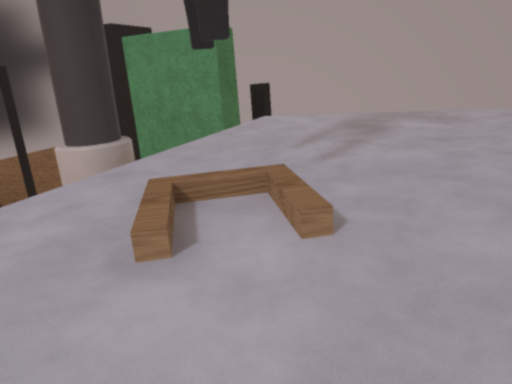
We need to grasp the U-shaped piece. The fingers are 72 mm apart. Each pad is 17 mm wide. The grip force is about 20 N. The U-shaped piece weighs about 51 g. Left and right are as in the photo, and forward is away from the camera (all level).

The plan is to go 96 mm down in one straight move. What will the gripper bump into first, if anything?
Nothing
